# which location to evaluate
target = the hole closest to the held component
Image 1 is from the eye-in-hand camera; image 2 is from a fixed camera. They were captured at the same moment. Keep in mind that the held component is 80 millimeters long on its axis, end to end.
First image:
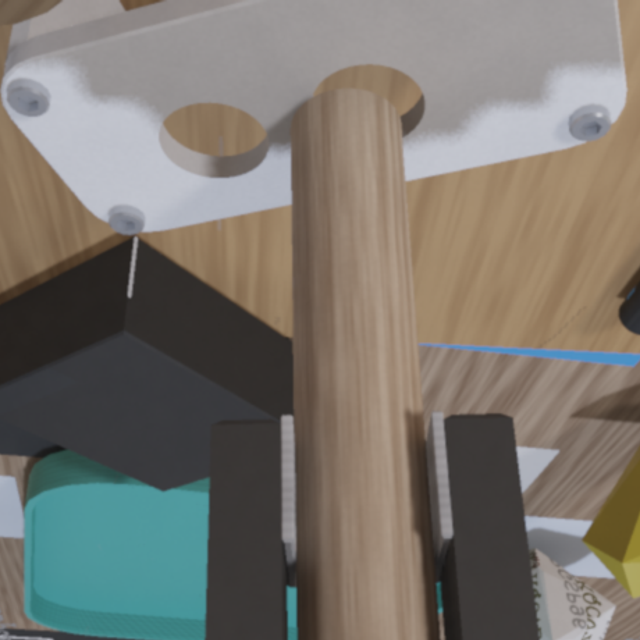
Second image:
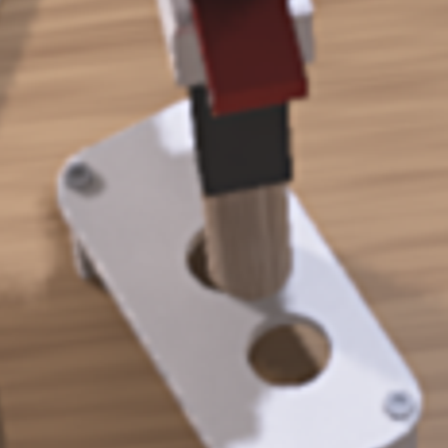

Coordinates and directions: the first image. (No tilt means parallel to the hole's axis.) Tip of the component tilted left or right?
Left
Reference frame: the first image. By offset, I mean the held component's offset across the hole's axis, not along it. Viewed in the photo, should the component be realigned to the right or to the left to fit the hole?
Right
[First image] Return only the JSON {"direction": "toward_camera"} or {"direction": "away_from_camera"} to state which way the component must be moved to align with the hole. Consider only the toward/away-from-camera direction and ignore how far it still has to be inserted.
{"direction": "toward_camera"}
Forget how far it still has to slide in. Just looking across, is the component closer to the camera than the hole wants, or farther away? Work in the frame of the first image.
farther away
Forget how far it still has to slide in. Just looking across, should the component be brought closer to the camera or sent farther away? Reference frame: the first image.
closer
